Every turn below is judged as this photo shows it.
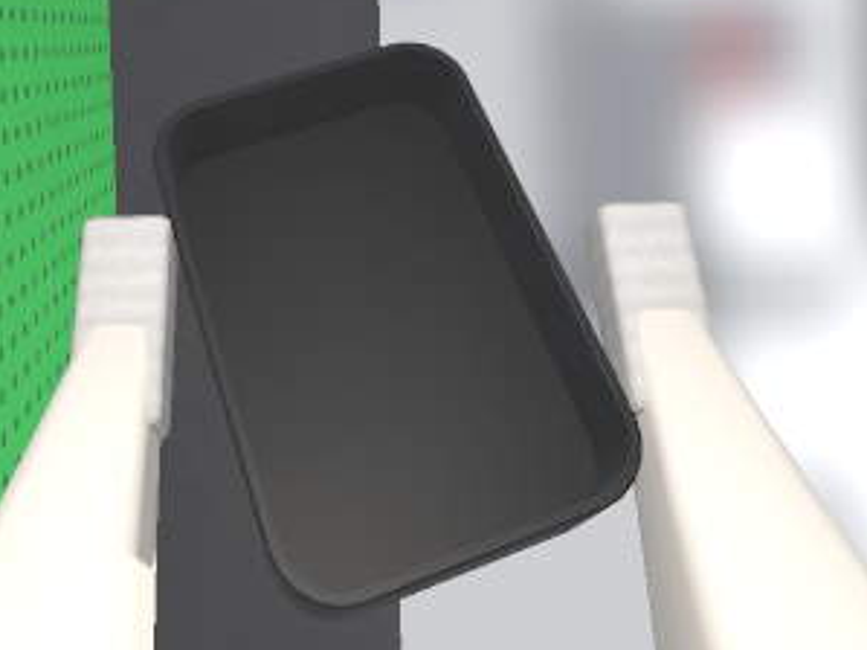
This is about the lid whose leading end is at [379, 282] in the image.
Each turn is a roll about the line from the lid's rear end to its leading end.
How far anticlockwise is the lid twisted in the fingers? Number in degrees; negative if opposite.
18
